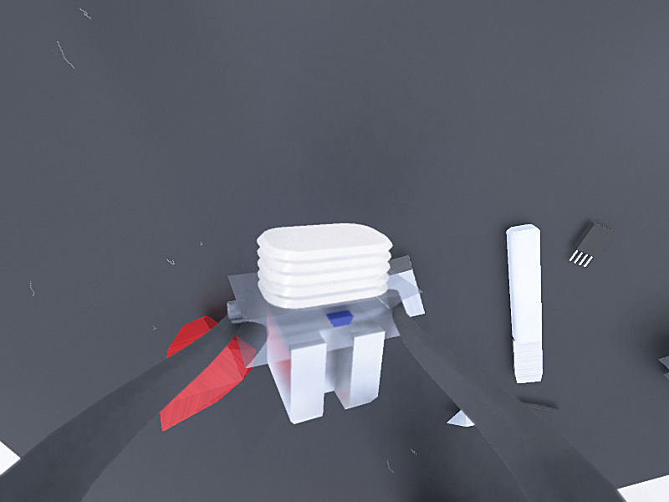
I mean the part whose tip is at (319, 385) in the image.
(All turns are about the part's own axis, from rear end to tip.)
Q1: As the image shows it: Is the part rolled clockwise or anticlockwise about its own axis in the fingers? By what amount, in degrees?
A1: 23.2 deg anticlockwise
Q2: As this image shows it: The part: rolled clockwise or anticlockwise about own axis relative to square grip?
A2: Anticlockwise
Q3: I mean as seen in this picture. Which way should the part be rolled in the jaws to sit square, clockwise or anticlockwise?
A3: Clockwise
